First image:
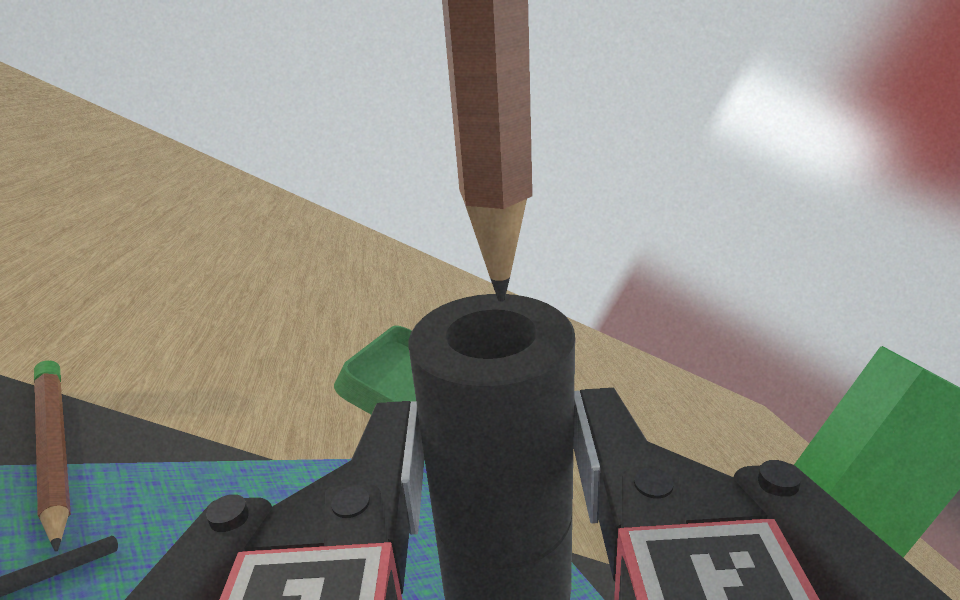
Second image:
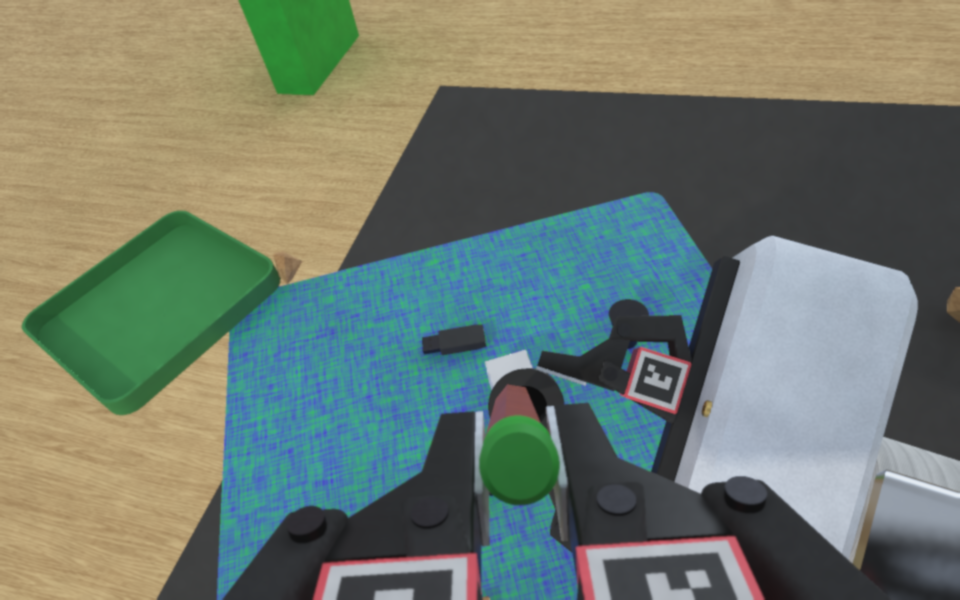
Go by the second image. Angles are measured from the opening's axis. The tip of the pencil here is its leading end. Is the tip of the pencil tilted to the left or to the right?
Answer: The tip is tilted to the left.
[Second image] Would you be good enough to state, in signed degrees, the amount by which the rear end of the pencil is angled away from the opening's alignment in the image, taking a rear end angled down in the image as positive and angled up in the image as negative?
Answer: +2°
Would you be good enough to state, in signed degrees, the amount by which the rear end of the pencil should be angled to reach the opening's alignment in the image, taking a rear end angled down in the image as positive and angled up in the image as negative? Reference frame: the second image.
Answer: -2°
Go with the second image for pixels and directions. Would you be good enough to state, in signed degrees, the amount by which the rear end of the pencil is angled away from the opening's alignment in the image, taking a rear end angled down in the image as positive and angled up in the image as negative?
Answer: +2°
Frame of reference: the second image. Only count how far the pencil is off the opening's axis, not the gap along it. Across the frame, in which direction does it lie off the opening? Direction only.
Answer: left
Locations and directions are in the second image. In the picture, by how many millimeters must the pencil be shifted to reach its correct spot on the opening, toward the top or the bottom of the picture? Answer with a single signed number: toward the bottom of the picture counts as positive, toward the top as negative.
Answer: +3.2 mm
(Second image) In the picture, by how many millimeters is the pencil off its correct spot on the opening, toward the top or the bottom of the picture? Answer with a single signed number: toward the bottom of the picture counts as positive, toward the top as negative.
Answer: -3.2 mm
